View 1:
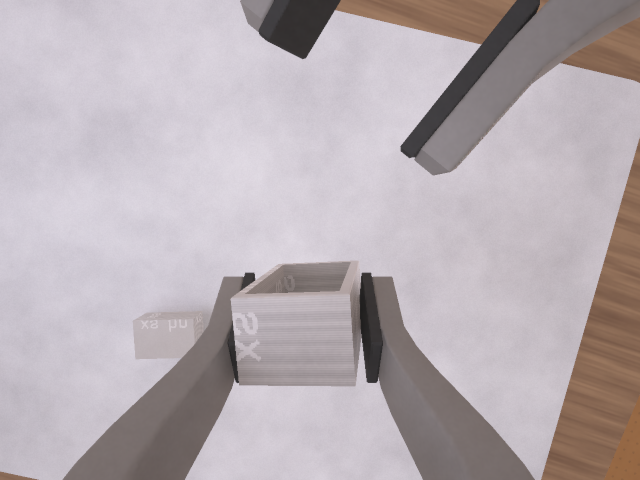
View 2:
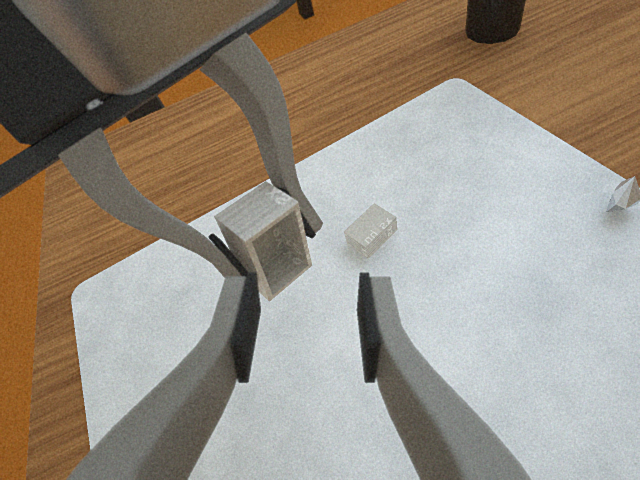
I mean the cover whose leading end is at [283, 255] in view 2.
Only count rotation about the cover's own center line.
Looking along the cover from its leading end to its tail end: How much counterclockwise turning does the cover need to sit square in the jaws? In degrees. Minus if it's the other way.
9

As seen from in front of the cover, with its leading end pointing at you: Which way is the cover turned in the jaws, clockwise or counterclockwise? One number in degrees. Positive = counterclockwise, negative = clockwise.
-9
